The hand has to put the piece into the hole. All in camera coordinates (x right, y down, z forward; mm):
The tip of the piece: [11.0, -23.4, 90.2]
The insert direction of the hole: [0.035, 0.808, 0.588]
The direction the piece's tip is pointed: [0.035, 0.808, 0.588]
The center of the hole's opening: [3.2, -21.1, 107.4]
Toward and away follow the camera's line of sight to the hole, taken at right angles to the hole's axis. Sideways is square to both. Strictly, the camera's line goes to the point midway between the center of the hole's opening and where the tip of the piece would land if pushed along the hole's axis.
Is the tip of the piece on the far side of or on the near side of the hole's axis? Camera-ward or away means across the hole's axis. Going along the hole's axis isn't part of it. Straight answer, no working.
near side
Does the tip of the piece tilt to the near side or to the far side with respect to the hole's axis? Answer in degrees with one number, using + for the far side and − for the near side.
0.0
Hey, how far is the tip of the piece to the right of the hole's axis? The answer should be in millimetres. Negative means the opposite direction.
+8.9
